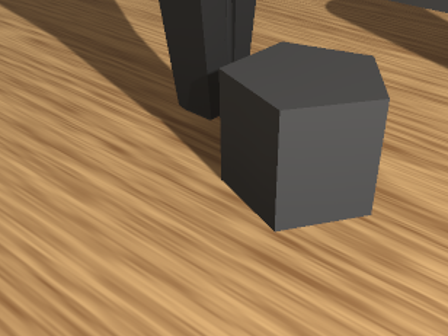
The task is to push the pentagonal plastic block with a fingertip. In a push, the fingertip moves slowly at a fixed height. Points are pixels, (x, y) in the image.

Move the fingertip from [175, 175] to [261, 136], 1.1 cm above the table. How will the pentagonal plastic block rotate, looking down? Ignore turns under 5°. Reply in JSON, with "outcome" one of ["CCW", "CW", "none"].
{"outcome": "CW"}

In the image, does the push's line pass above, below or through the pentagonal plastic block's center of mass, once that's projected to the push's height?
Above it

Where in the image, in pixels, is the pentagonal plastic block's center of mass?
[304, 131]
